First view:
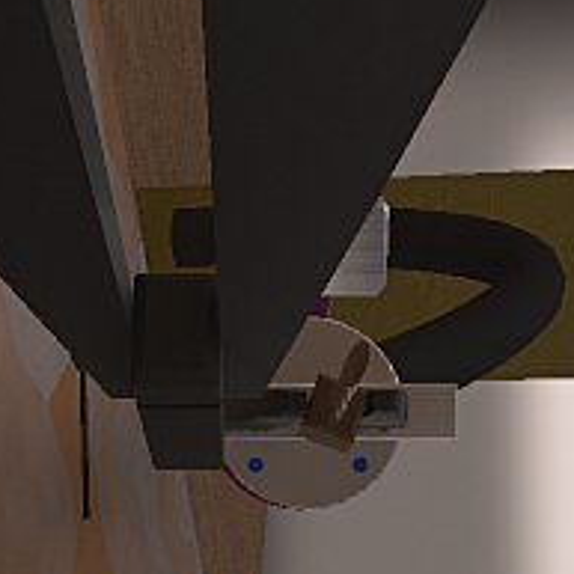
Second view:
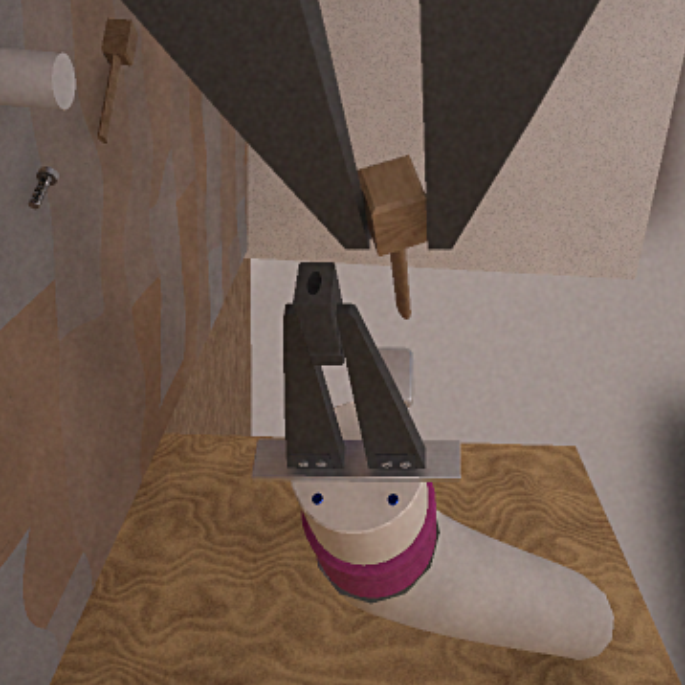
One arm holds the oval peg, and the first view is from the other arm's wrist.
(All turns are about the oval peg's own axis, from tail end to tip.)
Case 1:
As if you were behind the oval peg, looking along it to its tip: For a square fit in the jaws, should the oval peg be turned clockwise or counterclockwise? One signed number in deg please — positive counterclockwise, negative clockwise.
-20
